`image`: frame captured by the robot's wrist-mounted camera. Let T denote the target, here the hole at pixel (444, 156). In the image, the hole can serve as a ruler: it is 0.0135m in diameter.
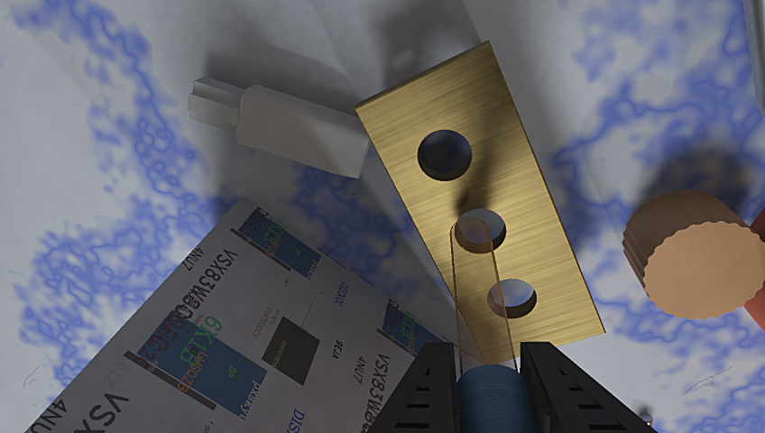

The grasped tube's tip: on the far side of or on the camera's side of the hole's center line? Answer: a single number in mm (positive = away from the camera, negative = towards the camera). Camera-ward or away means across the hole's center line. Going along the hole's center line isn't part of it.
+18

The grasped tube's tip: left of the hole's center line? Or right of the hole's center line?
right

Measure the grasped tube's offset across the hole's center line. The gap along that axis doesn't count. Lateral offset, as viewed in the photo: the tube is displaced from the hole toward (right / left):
Right

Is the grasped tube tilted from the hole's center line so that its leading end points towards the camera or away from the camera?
towards

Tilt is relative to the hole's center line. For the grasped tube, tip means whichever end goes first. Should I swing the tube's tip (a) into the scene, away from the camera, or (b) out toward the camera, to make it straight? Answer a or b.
a

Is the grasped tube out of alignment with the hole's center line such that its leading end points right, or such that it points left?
left
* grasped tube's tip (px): (469, 231)
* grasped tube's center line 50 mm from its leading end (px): (491, 391)
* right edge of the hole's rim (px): (472, 155)
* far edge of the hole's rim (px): (444, 181)
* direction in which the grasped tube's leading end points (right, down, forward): [0.07, -0.51, 0.86]

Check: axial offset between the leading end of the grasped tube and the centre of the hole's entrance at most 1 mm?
no
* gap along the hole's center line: 5 mm
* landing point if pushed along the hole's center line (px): (469, 222)
